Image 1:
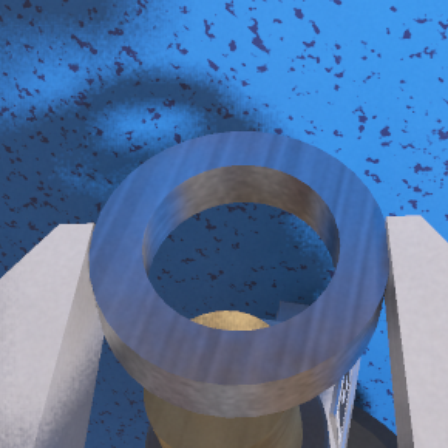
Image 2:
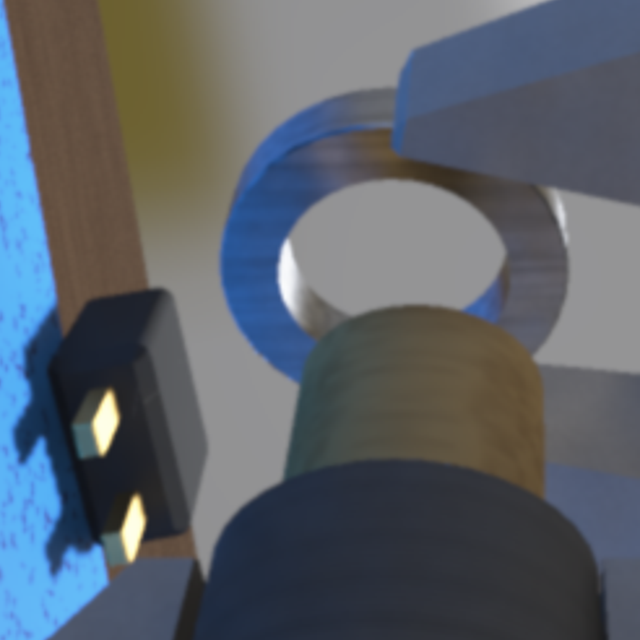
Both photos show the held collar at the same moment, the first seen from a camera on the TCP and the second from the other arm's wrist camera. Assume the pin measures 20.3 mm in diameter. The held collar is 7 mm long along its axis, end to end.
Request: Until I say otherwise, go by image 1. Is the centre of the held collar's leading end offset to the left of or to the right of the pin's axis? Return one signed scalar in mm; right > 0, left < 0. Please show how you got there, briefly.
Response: Leading end at (242, 276), pin at (218, 379)
Gap along the axis ≈ 20.2 mm
Pushed straight on, it lands at (260, 356)
Its miss has a component of 46.8 px right
Scale that way ≈ 7.47 px/mm
Offset = 46.8 / 7.47 = 6.3 mm
Answer: 6.3

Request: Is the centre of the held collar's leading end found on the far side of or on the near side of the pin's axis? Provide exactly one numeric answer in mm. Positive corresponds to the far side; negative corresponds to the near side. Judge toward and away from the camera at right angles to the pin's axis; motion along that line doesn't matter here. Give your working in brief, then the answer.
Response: Image 1: leading end at (242, 276), pin at (218, 379)
Image 2: leading end at (395, 279), pin at (422, 394)
Let g be the gap along the axis, d the offset away from image 1's camera, and s the offset to the right in image 1
s ≈ 6.3 mm
In image 1 it looks 9.8 mm out along the axis: 0.45 g + 0.89 d - 0.05 s = 9.8
In image 2 it looks 10.9 mm out along the axis: 0.72 g + 0.27 d - 0.63 s = 10.9
Solving: g = 20.2 mm, d = 1.1 mm
Answer: 1.1
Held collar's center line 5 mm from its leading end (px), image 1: (242, 252)
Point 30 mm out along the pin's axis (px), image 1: (178, 254)
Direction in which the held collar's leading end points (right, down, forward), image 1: [-0.05, 0.75, 0.66]
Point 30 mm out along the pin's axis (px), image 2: (440, 178)
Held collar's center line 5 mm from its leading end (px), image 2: (397, 250)
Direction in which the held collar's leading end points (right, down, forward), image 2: [0.04, 0.57, -0.82]
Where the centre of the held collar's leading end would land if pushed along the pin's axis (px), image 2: (377, 433)

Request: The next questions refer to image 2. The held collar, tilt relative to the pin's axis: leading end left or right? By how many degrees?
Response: Right, 2°

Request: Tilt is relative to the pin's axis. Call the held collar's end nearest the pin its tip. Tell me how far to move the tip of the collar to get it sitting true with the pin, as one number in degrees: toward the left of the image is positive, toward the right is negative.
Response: 2°

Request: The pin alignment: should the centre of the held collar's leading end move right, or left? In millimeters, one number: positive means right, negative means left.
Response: 3.4

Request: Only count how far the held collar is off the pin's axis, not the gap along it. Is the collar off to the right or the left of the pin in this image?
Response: The left
